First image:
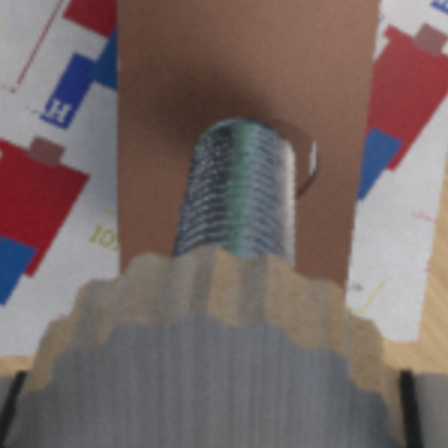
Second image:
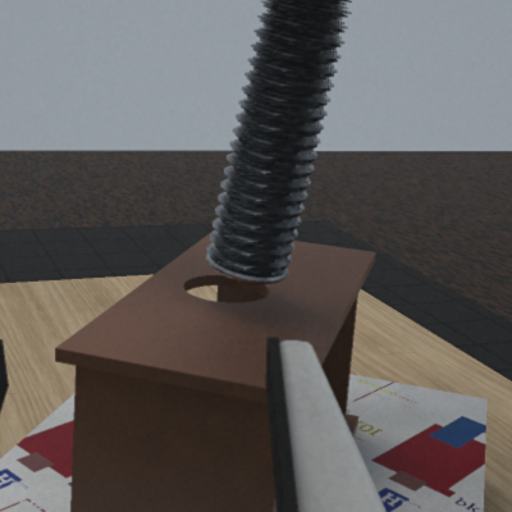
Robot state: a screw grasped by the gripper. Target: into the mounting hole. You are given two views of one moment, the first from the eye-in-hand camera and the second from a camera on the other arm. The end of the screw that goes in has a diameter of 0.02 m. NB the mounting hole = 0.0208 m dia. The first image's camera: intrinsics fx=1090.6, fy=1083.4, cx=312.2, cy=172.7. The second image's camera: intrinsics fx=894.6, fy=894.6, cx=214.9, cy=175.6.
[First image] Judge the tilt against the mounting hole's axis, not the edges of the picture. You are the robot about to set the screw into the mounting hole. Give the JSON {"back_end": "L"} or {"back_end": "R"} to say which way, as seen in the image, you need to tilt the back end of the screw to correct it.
{"back_end": "R"}
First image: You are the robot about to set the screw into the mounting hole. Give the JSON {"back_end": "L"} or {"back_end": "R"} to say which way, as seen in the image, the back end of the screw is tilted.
{"back_end": "L"}
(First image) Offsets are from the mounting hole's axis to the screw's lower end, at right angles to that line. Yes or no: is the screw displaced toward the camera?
Yes
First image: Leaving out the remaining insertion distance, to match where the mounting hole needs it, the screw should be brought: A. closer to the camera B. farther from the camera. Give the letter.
B
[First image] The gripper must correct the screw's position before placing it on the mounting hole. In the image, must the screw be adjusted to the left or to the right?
To the right
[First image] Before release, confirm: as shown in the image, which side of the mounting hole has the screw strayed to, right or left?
Left
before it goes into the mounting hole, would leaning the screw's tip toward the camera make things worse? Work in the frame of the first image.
no
